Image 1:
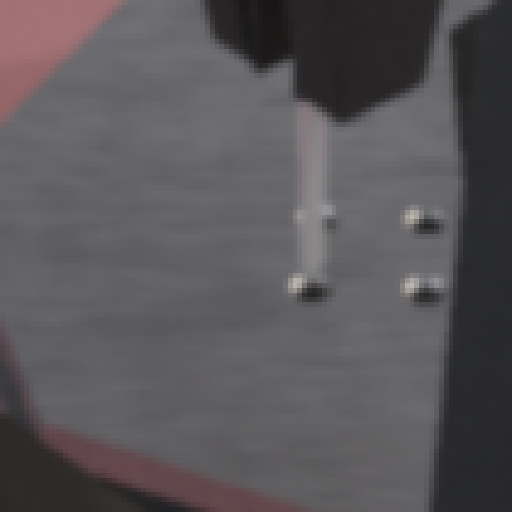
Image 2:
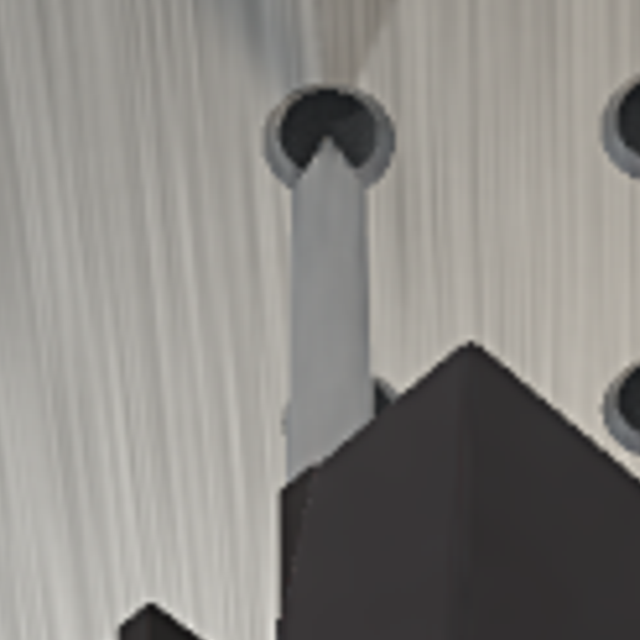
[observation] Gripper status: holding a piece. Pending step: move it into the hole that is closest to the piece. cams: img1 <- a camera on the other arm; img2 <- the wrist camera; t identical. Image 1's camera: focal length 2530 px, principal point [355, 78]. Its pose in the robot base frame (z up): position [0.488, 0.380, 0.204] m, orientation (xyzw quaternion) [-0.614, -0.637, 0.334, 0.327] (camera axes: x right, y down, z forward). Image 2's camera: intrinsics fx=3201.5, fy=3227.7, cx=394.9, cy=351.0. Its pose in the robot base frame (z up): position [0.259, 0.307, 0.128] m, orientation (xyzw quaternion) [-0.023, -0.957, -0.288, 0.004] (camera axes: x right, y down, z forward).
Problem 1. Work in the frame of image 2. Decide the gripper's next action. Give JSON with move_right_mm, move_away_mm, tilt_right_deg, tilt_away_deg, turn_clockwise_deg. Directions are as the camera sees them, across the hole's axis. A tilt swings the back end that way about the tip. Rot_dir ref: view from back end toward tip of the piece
{"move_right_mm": 0.0, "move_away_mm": 0.0, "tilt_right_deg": 0, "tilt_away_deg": 0, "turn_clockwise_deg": 0}
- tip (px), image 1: [312, 287]
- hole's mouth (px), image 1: [312, 288]
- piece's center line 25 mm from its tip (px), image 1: [311, 108]
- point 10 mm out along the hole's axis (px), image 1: [311, 219]
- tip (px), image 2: [328, 143]
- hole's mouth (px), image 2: [328, 141]
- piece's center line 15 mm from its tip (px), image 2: [329, 360]
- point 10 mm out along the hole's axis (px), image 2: [329, 280]
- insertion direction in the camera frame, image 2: [-0.02, -0.55, 0.83]
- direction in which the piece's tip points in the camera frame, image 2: [-0.02, -0.55, 0.83]
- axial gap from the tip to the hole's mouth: 0.1 mm
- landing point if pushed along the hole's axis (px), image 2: [328, 141]
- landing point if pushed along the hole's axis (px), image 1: [312, 288]
